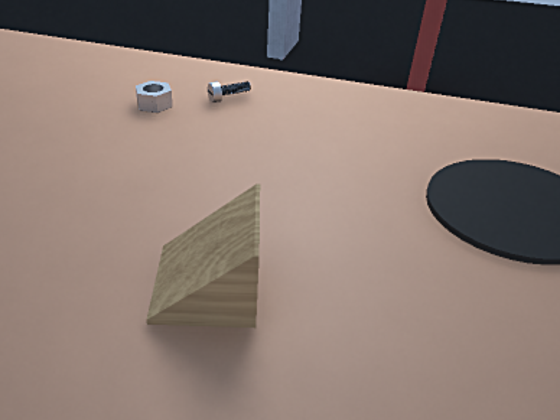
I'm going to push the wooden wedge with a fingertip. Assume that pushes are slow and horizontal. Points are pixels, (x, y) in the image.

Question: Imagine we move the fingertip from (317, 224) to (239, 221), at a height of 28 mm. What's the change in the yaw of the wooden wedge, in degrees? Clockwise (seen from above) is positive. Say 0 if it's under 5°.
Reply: -35
